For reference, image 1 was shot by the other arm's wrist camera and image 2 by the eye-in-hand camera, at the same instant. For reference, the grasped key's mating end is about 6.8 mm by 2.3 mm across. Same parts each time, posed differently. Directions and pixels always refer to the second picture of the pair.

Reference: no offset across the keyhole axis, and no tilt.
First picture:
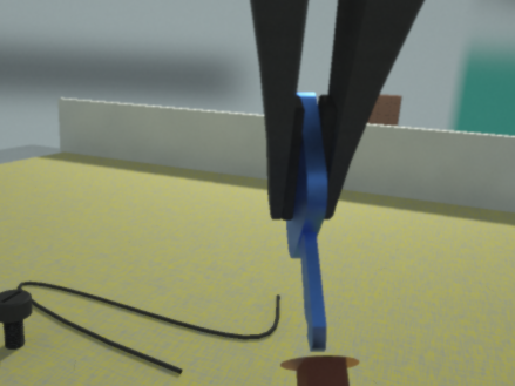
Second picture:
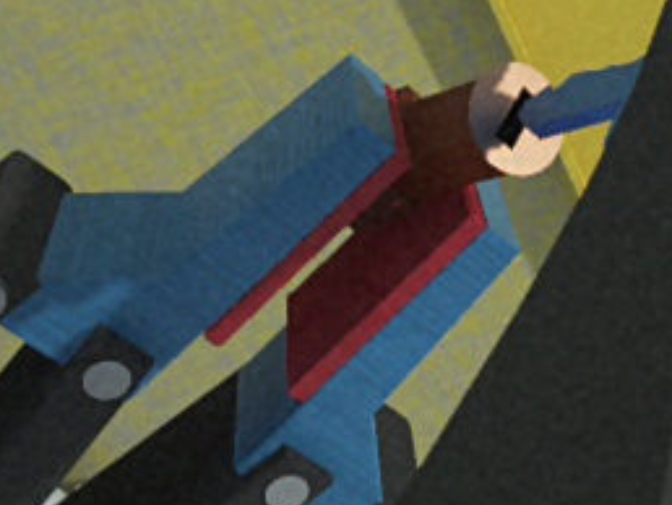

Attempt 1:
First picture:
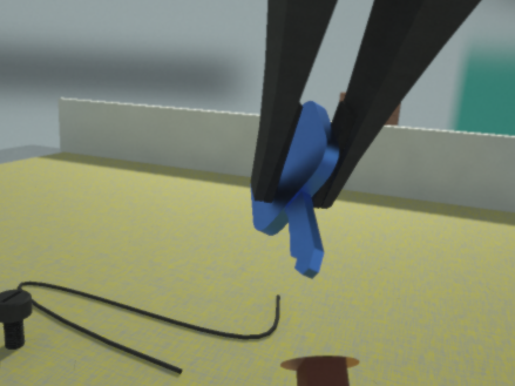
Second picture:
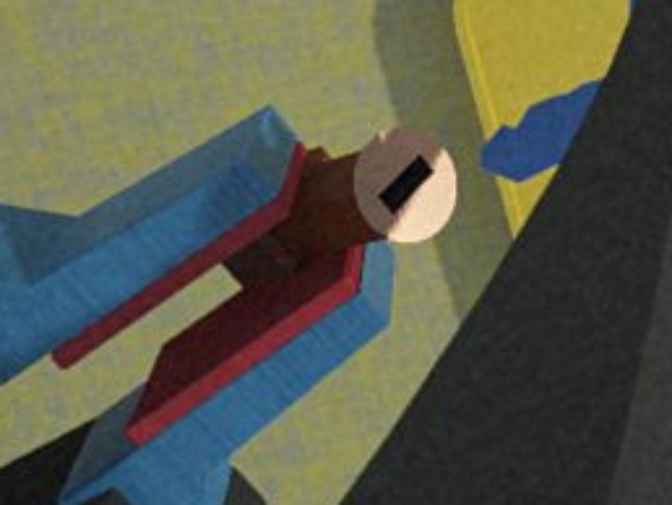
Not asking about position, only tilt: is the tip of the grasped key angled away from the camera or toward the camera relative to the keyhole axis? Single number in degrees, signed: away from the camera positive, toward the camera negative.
-19
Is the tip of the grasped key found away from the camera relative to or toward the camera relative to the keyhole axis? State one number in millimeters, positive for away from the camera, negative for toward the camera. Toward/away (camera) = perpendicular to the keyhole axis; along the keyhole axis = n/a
-0.1
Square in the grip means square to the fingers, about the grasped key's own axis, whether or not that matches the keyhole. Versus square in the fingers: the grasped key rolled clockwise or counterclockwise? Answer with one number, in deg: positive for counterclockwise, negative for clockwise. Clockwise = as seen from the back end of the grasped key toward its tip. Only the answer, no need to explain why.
19
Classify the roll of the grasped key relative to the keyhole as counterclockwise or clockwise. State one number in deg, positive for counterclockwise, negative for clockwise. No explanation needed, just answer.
31
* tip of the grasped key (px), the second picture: [488, 162]
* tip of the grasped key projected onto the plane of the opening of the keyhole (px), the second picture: [406, 184]
